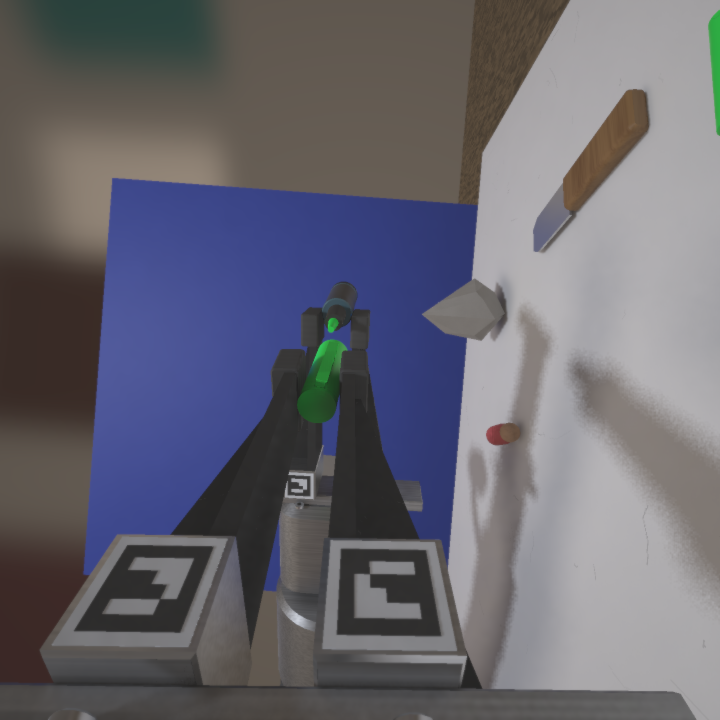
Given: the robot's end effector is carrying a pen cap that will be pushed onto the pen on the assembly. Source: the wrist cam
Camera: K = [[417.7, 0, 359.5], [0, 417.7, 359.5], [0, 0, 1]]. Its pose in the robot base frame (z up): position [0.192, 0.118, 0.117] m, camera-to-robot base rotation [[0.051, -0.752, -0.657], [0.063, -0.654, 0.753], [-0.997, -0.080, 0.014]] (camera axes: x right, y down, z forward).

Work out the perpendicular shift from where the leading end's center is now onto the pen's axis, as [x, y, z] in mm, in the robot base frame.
[0.9, 0.3, 3.9]
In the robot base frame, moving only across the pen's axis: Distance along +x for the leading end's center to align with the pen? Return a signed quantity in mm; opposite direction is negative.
0.9
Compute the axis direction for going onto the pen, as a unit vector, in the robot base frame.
[-0.30, 0.95, -0.01]
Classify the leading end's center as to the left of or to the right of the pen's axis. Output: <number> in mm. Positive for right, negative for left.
4.0
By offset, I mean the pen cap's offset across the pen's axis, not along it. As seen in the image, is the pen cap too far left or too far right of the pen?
Too far right
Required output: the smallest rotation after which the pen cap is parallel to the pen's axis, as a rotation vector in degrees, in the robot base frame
[0, 0, 0]
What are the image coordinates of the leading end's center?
(333, 353)
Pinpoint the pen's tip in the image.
(330, 329)
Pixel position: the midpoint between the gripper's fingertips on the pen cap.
(323, 379)
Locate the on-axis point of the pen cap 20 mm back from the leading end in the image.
(326, 375)
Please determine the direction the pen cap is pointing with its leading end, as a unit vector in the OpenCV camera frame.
[0.06, -0.39, 0.92]
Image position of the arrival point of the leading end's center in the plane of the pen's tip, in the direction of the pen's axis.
(339, 332)
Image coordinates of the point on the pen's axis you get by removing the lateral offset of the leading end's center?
(323, 350)
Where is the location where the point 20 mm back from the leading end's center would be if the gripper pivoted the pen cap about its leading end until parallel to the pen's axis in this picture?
(326, 375)
